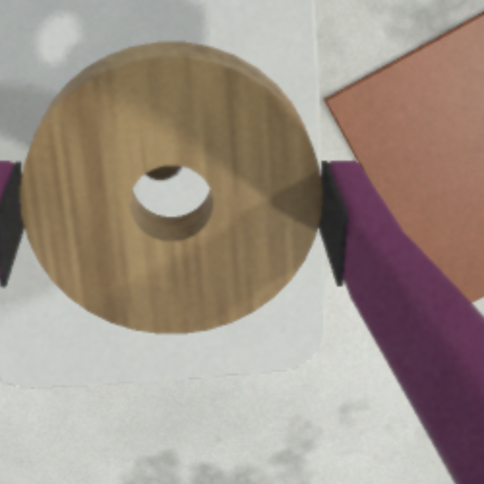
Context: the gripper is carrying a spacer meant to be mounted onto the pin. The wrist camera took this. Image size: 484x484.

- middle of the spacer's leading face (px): (171, 180)
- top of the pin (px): (160, 161)
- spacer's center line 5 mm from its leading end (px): (171, 192)
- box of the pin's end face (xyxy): [140, 141, 181, 180]
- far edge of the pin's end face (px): (160, 180)
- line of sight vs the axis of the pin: 21°
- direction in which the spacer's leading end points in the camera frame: [0.00, -0.35, 0.94]
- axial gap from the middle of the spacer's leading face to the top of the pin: 9.8 mm
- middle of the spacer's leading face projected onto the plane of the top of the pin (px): (171, 159)

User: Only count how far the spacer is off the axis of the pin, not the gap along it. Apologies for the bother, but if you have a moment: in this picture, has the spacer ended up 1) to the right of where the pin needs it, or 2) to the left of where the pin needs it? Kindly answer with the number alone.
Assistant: 1

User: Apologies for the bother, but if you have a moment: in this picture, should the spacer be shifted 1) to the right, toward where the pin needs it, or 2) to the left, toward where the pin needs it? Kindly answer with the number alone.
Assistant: 2

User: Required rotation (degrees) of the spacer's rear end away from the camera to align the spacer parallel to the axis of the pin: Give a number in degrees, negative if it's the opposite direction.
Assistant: 0
